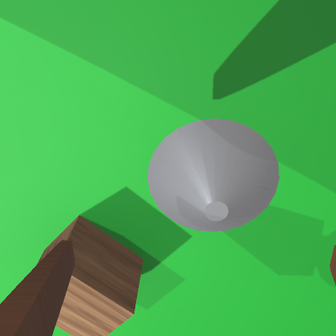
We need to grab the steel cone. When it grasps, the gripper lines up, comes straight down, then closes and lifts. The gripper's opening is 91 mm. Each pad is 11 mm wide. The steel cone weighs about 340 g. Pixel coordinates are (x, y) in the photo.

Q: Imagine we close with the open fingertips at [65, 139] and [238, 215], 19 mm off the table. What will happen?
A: A finger hits the steel cone on the way in.
